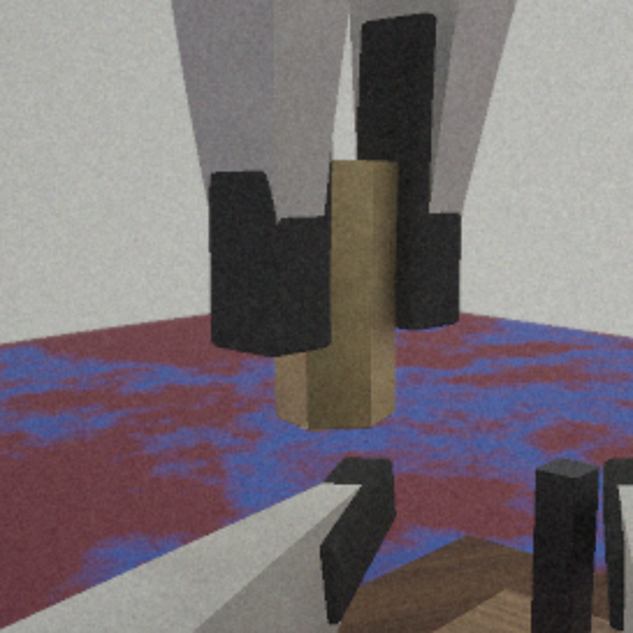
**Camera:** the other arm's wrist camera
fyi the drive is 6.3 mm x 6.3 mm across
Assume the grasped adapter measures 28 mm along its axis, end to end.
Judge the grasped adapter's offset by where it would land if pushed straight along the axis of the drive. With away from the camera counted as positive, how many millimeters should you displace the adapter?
12.5 mm

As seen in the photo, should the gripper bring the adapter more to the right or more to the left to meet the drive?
It should bring it more to the right.

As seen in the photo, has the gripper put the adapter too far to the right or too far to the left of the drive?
It has put it too far to the left.
